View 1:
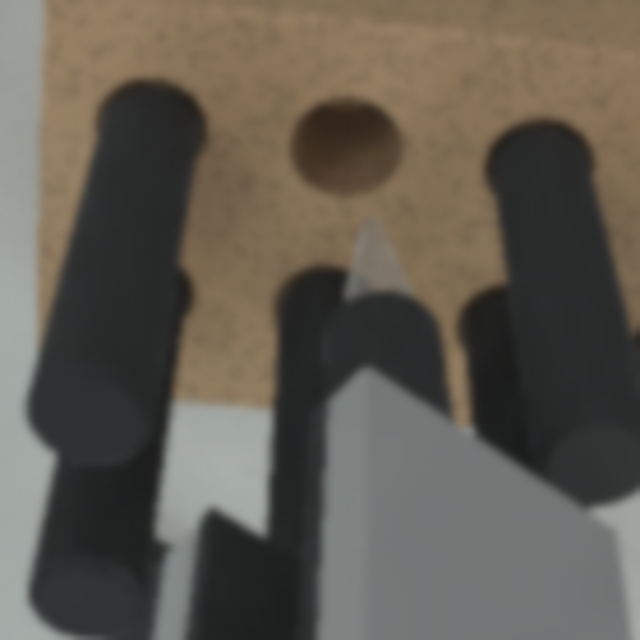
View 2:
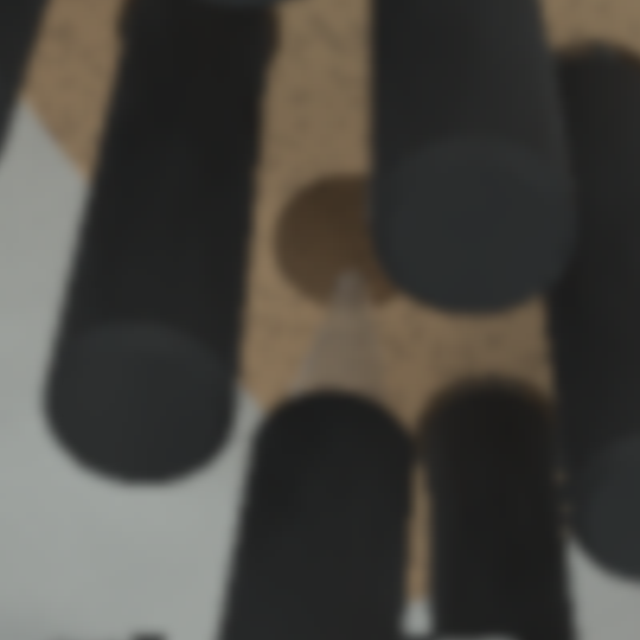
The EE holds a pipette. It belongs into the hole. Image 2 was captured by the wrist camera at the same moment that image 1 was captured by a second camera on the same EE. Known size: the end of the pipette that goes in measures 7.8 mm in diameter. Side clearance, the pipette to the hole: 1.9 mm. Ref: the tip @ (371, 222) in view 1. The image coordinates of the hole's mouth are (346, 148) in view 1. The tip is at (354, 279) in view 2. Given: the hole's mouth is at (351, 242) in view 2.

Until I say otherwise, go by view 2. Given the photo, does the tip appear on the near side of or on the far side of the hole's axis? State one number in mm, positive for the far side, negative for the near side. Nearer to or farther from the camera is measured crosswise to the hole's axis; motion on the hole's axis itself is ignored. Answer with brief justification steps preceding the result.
View 2: tip at (354, 279), hole at (351, 242)
View 1: tip at (371, 222), hole at (346, 148)
Let g be the gap along the axis, d the offset away from view 2's camera, and s the offset to the right in view 2
s ≈ 0.2 mm
In view 2 it looks 2.5 mm out along the axis: 0.49 g + 0.87 d = 2.5
In view 1 it looks 7.2 mm out along the axis: 0.47 g - 0.56 d + 0.68 s = 7.2
Solving: g = 11.0 mm, d = -3.3 mm
Answer: -3.3
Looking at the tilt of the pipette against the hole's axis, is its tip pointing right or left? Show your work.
Tip at (354, 279)
30 mm back along its center line: (322, 543)
If it were straight, that would be at (349, 543)
The difference has a component of 27.1 px left
At about 17.39 px/mm, that's 27.1 / 17.39 = 1.6 mm
Its rear end leans asin(1.6 / 30) = 3° that way, so its tip points right
Answer: right
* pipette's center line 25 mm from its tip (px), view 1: (384, 364)
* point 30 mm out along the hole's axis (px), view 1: (346, 312)
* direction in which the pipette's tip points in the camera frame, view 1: [-0.05, -0.49, 0.87]
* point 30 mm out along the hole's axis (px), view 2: (347, 479)
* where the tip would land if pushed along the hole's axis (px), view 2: (355, 202)
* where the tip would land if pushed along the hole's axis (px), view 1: (370, 167)
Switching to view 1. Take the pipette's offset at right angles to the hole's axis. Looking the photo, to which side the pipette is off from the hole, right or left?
Right
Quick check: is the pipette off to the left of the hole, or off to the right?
It's off to the right.
